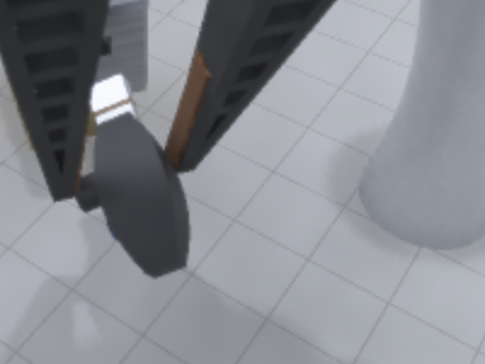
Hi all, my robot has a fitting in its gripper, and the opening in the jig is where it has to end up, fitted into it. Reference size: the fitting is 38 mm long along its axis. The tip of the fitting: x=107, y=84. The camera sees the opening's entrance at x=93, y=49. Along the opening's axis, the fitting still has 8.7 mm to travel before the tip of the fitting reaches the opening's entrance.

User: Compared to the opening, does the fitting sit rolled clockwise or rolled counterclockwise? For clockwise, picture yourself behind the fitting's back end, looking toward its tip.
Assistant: Counterclockwise
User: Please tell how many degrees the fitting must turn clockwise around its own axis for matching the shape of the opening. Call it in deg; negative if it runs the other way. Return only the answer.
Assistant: 26
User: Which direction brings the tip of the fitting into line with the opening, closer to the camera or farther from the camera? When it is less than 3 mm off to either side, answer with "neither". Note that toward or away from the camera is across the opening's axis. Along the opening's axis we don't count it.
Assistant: neither
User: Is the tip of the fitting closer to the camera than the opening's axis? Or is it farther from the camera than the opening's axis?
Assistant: Farther
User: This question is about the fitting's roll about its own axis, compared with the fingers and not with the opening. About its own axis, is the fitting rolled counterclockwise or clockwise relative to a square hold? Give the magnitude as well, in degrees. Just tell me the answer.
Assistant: Counterclockwise, 26°
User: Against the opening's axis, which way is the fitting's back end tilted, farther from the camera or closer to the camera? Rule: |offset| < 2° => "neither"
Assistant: Farther
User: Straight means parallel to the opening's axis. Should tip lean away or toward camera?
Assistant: away
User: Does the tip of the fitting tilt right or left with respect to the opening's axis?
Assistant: Right
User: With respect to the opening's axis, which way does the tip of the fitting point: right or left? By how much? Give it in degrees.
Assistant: Right, 7°
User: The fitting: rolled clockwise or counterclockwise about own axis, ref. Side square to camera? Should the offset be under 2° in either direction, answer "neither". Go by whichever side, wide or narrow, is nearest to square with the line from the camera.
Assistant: Counterclockwise
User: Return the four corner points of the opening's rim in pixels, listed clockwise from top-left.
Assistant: x=73, y=44, x=111, y=36, x=112, y=54, x=74, y=62
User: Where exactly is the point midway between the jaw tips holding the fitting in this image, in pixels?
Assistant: x=121, y=174
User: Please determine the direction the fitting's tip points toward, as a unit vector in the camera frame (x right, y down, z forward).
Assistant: [-0.25, -0.83, 0.50]
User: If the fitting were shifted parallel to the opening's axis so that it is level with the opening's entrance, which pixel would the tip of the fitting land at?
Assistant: x=94, y=57
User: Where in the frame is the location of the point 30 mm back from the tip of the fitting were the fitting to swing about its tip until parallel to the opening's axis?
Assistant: x=160, y=198
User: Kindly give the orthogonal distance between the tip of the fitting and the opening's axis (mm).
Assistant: 2.3 mm
